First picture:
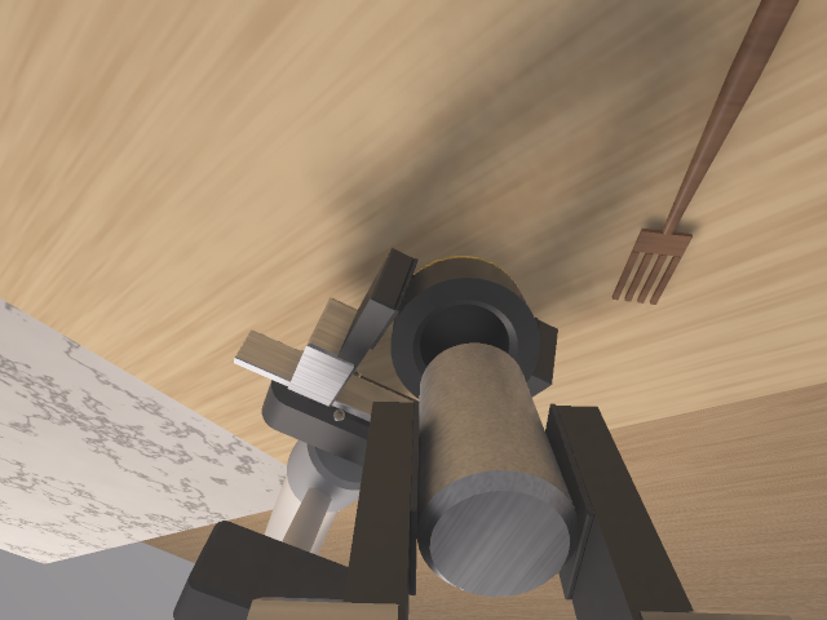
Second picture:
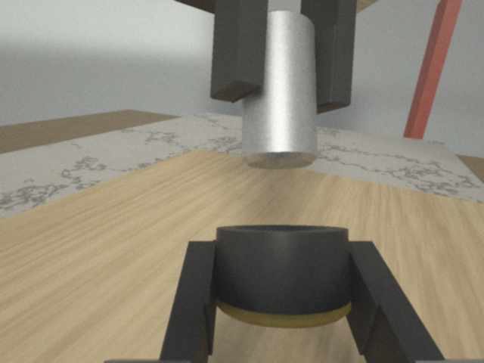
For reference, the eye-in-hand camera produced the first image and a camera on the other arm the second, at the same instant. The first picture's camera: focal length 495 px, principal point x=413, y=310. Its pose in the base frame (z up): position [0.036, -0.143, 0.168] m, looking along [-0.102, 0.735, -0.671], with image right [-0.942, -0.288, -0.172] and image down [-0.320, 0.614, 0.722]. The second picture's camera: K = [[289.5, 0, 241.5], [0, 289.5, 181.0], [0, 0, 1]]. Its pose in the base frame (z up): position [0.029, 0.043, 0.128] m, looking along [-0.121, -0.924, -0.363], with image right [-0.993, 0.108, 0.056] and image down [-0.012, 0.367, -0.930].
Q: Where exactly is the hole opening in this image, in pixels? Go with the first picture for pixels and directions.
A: x=465, y=349
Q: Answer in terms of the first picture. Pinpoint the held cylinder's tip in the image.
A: x=471, y=386
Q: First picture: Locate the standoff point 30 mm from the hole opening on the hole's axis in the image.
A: x=475, y=407
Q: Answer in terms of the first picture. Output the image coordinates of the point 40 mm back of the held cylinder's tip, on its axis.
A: x=492, y=507
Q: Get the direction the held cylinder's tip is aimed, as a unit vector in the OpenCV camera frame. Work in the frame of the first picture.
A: [0.02, -0.36, 0.93]
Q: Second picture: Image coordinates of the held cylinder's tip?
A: x=279, y=164
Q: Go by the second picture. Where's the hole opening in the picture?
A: x=280, y=227
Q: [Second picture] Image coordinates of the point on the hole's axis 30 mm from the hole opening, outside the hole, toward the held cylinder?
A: x=279, y=138
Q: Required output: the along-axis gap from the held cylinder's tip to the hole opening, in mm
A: 20.9 mm
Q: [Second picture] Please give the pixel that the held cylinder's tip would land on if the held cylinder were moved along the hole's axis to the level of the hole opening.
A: x=280, y=227
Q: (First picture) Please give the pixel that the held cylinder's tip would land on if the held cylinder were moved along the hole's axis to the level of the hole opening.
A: x=465, y=349
